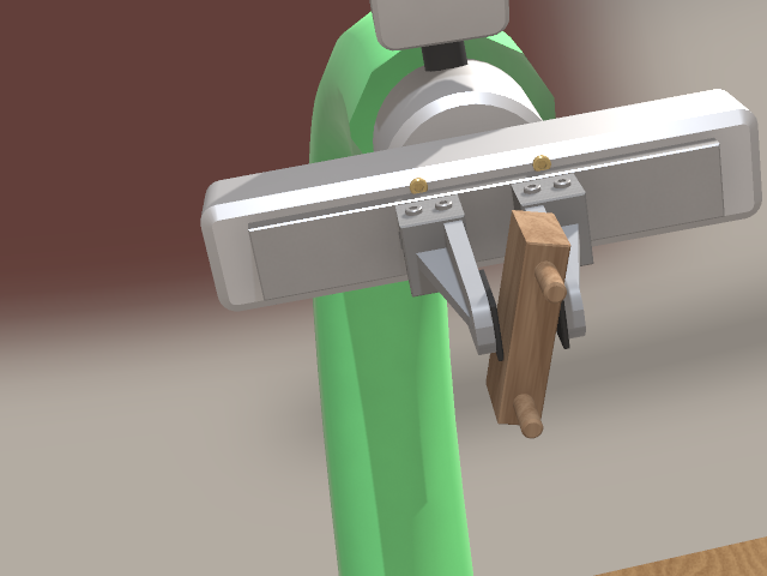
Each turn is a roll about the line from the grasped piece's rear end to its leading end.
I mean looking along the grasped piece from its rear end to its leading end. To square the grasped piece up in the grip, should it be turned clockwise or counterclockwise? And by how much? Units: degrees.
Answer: 16 degrees clockwise

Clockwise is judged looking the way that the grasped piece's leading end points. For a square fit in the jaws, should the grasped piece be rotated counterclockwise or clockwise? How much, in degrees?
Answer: 16 degrees clockwise

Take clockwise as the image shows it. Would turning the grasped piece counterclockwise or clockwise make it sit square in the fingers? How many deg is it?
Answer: 16 degrees counterclockwise

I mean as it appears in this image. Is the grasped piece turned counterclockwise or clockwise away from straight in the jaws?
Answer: Clockwise
